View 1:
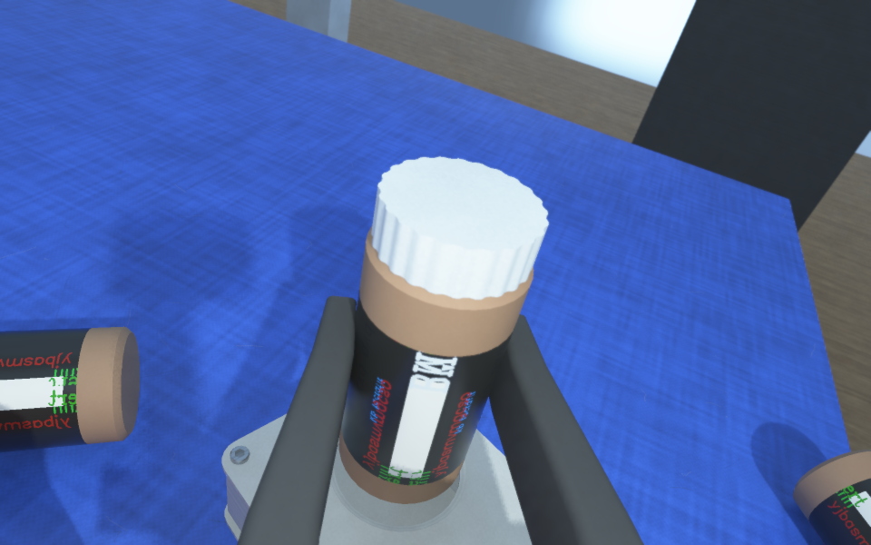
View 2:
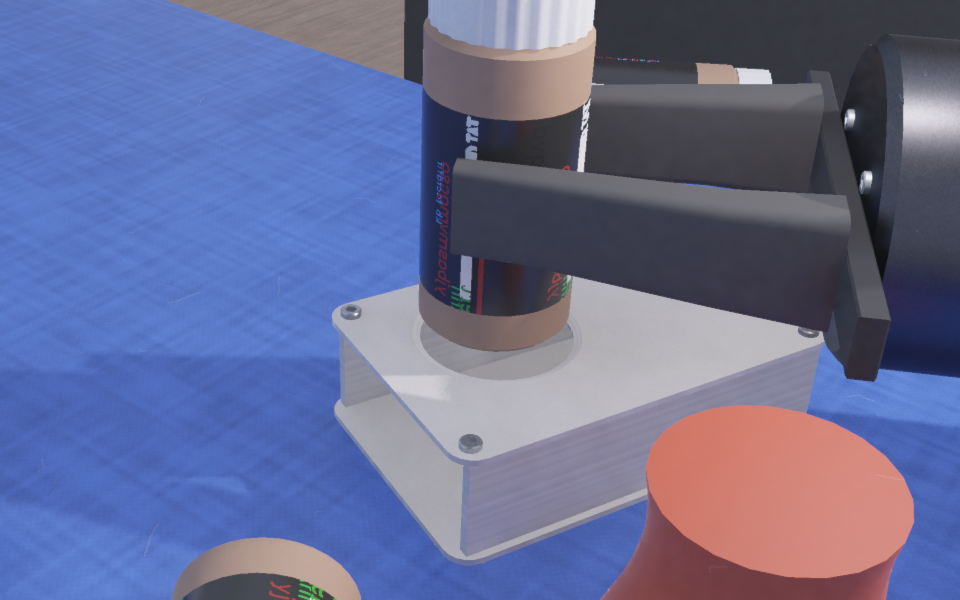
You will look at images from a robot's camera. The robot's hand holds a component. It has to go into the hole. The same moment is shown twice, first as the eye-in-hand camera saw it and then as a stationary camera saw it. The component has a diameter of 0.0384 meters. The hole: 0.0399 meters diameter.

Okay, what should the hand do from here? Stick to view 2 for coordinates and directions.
Shift the component 1.2 mm right. Then push it straight in.
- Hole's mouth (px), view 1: (398, 462)
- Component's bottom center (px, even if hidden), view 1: (401, 448)
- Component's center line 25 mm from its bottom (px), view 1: (414, 396)
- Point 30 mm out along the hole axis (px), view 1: (415, 401)
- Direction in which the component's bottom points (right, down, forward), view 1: [-0.18, 0.77, 0.61]
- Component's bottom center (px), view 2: (493, 313)
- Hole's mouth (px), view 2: (497, 332)
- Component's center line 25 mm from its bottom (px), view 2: (498, 227)
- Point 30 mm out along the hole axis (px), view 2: (502, 230)
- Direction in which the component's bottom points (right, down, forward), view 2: [-0.04, 0.84, 0.54]
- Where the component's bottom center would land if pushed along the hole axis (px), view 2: (492, 332)
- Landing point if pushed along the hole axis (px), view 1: (398, 459)
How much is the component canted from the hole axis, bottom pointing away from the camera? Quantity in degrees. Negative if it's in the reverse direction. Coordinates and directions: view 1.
1
